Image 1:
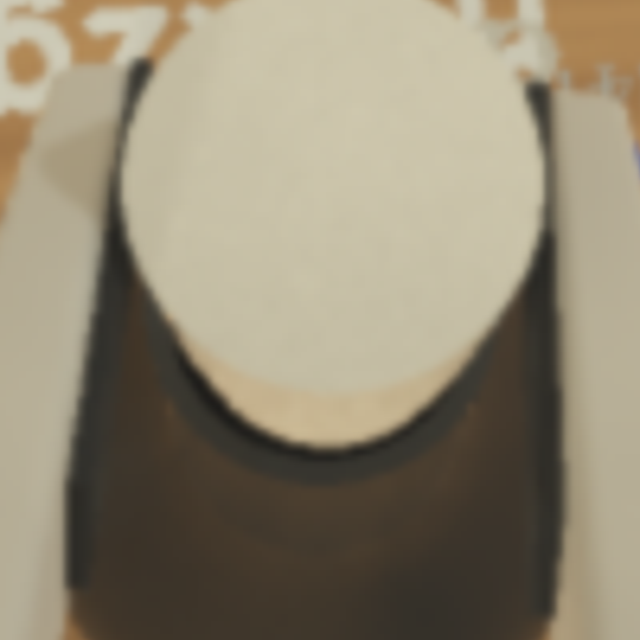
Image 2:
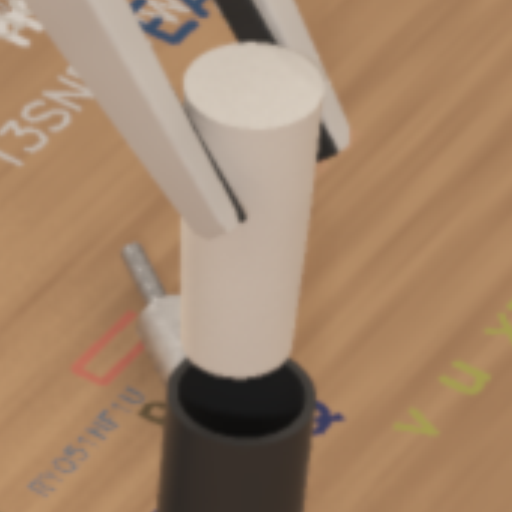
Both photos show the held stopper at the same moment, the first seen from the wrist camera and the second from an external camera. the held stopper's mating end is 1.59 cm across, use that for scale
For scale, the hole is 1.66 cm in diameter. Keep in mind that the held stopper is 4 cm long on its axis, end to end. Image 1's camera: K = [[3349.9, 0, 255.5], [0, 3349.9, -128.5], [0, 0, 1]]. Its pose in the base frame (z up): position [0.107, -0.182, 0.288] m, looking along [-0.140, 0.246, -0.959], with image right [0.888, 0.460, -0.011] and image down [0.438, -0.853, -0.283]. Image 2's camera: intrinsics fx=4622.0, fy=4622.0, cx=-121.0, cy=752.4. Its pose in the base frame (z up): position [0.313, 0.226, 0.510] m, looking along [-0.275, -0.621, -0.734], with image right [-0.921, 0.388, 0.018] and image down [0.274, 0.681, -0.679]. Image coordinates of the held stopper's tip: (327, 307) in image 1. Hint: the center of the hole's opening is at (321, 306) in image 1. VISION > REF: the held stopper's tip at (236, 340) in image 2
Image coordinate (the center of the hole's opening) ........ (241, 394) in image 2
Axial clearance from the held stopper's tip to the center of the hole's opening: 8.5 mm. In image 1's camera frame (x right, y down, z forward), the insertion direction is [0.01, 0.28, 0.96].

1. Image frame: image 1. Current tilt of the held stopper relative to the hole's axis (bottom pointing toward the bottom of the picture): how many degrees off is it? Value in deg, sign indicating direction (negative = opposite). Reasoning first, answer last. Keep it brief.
Bottom at (327, 307)
30 mm back along its center line: (331, 220)
If it were straight, that would be at (334, 197)
The difference has a component of 22.7 px toward the bottom of the picture
At about 22.91 px/mm, that's 22.7 / 22.91 = 1.0 mm
Its back end leans asin(1.0 / 30) = 2° that way, so its bottom points toward the top of the picture
Answer: -2
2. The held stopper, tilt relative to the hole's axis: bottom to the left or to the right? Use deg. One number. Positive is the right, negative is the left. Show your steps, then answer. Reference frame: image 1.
Bottom at (327, 307)
30 mm back along its center line: (331, 220)
If it were straight, that would be at (334, 197)
The difference has a component of 3.0 px to the left
At about 23.2 px/mm, that's 3.0 / 23.2 = 0.1 mm
Its back end leans asin(0.1 / 30) = 0° that way
Answer: 0
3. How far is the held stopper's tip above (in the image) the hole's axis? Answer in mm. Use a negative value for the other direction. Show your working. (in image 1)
Bottom at (327, 307), hole at (321, 306)
Gap along the axis ≈ 8.5 mm
Pushed straight in, it lands at (326, 332)
Its miss has a component of 25.3 px toward the bottom of the picture
Scale that way ≈ 18.38 px/mm
Offset = 25.3 / 18.38 = 1.4 mm
Answer: -1.4
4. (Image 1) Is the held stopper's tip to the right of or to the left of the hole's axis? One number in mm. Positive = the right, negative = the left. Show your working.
Bottom at (327, 307), hole at (321, 306)
Gap along the axis ≈ 8.5 mm
Pushed straight in, it lands at (326, 332)
Its miss has a component of 4.6 px to the right
Scale that way ≈ 18.44 px/mm
Offset = 4.6 / 18.44 = 0.2 mm
Answer: +0.2
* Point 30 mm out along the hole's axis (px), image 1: (326, 202)
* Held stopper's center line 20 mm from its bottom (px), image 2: (244, 217)
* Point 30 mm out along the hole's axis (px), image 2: (259, 214)
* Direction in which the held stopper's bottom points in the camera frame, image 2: [0.00, 0.70, 0.72]
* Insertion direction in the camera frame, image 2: [-0.02, 0.68, 0.73]
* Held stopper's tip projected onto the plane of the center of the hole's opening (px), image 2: (231, 390)
